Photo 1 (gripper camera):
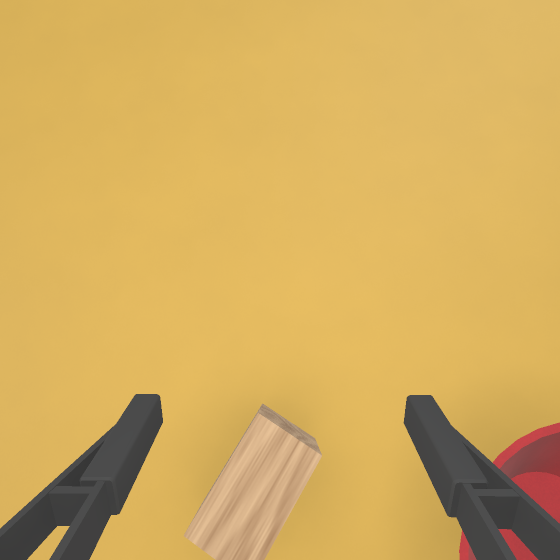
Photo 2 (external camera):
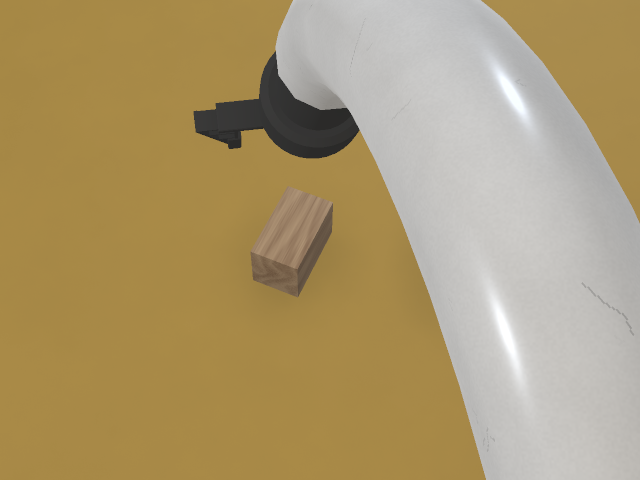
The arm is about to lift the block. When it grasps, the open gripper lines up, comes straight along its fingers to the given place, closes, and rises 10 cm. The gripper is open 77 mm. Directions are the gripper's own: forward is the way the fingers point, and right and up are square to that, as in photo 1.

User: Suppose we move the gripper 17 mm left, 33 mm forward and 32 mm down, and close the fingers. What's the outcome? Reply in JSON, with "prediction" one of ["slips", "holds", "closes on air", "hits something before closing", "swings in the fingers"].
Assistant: {"prediction": "slips"}

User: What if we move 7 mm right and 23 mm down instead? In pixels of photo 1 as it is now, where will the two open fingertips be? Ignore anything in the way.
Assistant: (189, 466) and (417, 467)

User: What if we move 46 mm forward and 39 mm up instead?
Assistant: (188, 256) and (378, 256)

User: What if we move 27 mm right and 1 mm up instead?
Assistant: (246, 407) and (490, 408)

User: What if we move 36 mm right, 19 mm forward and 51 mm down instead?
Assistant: (276, 484) and (464, 485)

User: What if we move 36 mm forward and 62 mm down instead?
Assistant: (200, 471) and (366, 472)

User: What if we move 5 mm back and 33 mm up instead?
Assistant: (144, 319) and (422, 319)
